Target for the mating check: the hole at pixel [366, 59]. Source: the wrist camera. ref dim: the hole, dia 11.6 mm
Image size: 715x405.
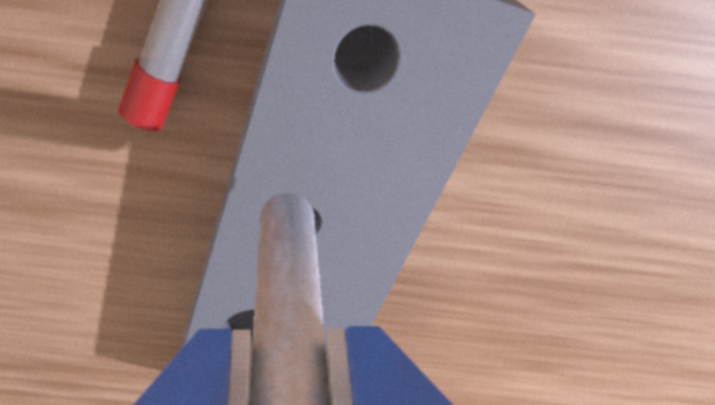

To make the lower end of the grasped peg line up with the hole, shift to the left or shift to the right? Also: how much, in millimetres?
17.8 mm right

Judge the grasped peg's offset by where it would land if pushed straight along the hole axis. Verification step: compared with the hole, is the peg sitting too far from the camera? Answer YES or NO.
YES

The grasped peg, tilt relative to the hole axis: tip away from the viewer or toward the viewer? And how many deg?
1° away

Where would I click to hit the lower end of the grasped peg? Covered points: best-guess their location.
(286, 214)

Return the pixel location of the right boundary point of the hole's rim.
(398, 54)

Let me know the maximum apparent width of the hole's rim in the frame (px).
69

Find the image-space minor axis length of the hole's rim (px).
62

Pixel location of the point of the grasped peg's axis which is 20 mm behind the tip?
(287, 270)

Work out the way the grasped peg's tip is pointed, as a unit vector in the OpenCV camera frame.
[0.03, -0.61, 0.79]

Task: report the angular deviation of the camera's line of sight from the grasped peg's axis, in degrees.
28

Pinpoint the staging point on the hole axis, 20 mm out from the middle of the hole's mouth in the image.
(378, 96)

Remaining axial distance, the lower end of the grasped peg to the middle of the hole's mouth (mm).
11.2 mm

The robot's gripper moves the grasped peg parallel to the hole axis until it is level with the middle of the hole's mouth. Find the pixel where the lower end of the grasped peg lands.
(286, 188)

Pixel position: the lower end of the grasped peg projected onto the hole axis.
(372, 79)

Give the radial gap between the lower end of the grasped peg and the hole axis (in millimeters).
28.9

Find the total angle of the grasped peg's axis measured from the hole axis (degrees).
1
